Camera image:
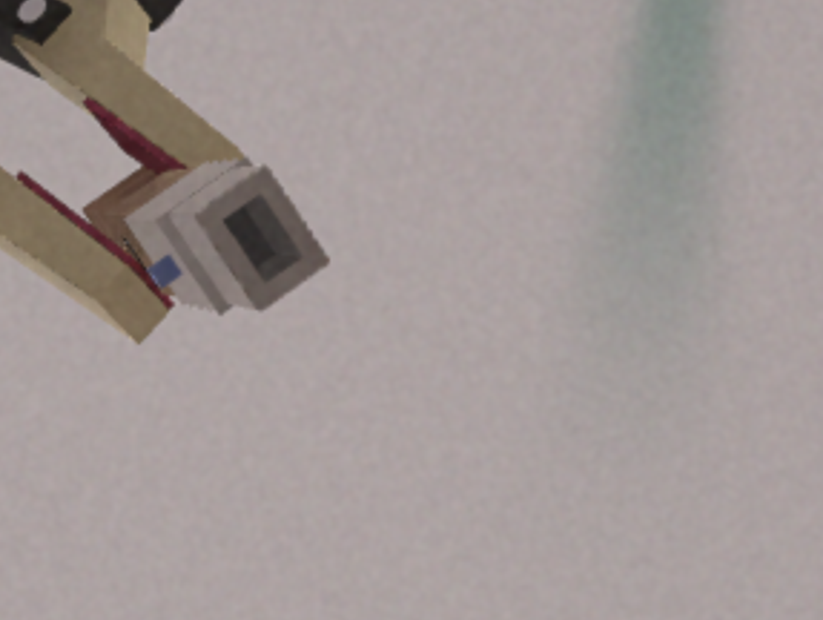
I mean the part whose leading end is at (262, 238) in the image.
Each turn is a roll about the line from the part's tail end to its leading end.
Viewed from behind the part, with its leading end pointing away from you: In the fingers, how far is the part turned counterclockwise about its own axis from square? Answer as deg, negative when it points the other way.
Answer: 13

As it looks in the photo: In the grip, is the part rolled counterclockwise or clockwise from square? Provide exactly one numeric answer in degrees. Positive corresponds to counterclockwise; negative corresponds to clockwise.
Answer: -13
